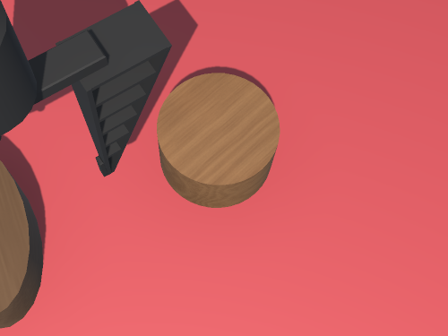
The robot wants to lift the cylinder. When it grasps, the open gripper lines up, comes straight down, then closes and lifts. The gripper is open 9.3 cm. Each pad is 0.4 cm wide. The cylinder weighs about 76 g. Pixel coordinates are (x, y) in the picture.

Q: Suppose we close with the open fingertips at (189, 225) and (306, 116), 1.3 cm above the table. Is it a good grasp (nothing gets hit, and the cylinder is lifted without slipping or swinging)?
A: No
